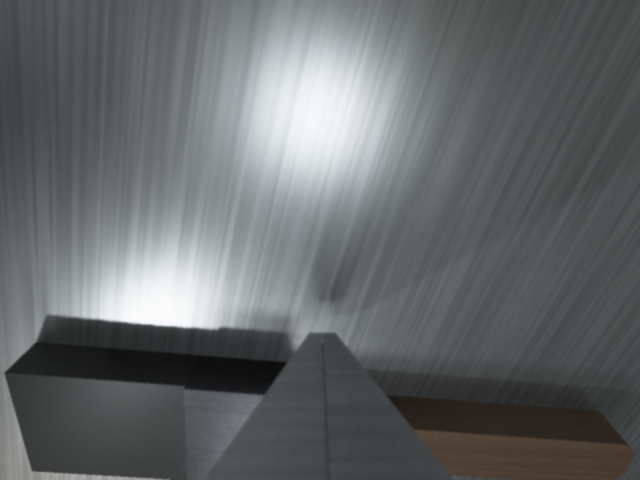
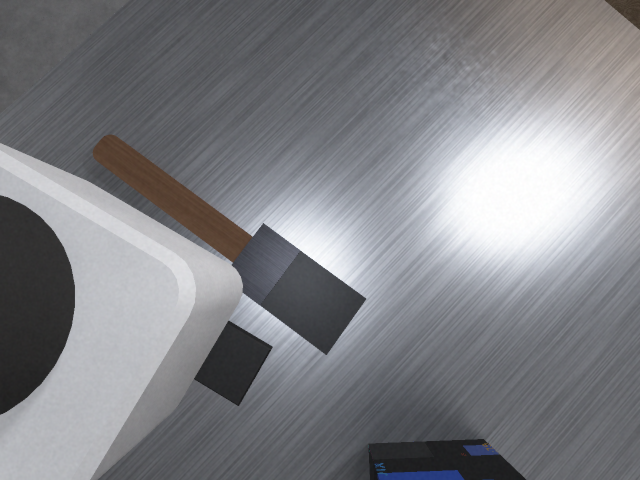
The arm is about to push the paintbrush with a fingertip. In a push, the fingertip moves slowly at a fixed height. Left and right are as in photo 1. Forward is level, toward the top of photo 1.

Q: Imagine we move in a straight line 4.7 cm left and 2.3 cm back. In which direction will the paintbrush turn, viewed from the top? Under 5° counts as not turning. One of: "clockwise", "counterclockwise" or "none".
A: counterclockwise
